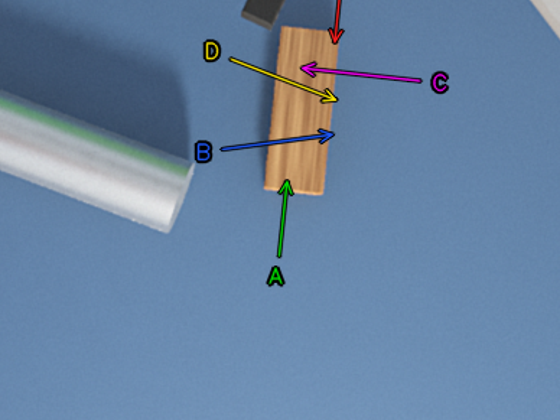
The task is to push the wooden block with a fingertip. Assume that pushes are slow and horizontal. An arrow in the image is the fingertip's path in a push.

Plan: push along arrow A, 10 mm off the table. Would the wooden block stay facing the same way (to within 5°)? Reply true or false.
true
